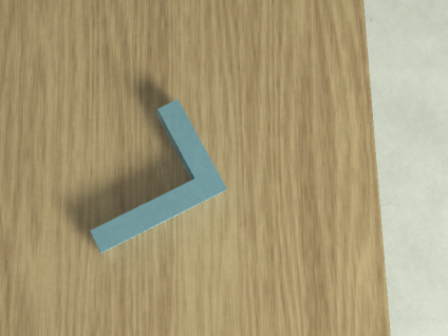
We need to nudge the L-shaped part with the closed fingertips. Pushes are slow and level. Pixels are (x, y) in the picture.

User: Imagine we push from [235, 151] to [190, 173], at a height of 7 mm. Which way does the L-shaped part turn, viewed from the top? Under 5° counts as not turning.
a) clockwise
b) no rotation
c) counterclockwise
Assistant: b

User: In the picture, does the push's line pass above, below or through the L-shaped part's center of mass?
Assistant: Through it
